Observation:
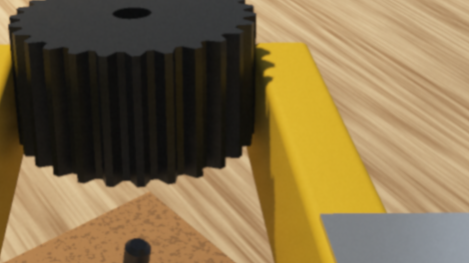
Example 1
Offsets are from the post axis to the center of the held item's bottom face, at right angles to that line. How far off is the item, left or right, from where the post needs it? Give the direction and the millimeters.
3.0 mm left
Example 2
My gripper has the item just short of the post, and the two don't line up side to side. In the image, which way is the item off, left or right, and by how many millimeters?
Left, 3.0 mm
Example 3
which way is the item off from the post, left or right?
left
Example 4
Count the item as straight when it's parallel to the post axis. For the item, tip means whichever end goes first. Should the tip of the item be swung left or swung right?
It should be swung left.
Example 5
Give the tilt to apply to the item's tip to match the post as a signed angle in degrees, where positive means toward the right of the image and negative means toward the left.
-8°
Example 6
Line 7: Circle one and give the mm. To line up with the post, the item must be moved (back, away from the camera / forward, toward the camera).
Forward, toward the camera, 2.6 mm
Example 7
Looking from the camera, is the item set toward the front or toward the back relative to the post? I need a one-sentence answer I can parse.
It is set toward the back.
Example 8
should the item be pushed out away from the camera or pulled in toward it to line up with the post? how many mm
pulled in toward the camera, 2.6 mm
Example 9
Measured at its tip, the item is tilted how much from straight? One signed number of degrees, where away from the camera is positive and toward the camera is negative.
-9°
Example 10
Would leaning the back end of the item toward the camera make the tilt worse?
No
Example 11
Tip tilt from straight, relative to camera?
9° toward the camera.
